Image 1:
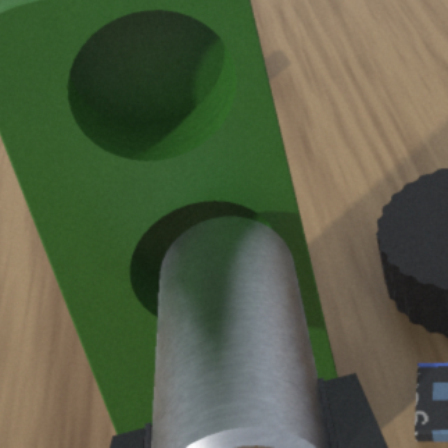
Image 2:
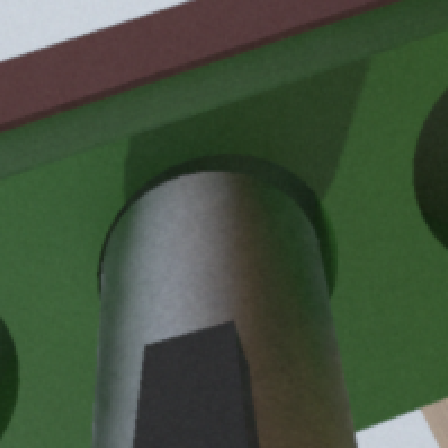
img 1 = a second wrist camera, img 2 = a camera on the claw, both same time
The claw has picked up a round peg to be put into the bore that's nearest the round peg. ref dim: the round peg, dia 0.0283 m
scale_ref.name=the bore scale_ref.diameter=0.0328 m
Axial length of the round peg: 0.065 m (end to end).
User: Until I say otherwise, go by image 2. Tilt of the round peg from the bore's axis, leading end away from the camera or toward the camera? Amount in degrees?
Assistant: Toward, 5.1°

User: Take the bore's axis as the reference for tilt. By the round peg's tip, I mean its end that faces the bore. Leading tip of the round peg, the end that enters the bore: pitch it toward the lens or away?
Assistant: Away

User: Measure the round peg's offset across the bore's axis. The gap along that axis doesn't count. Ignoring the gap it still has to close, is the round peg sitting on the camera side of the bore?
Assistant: Yes

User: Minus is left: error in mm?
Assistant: -0.7 mm

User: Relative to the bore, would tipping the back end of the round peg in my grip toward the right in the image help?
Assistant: Yes

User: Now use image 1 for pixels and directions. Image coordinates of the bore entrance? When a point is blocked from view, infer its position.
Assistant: (206, 265)

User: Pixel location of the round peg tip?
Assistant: (227, 272)

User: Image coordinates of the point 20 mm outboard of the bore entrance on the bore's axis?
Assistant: (220, 328)

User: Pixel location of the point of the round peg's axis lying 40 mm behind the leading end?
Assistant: (237, 400)

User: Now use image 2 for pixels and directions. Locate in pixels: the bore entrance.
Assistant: (219, 270)

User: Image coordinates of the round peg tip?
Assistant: (212, 262)

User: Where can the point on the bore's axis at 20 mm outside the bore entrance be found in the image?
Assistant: (243, 341)

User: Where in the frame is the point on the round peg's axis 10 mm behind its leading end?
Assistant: (215, 307)

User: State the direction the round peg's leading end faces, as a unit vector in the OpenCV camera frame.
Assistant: [-0.11, -0.29, 0.95]

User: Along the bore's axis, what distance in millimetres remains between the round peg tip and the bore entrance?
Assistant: 5.4 mm

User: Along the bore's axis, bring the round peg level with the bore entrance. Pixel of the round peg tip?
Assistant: (206, 245)

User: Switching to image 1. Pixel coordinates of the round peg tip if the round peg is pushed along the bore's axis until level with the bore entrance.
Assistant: (223, 257)
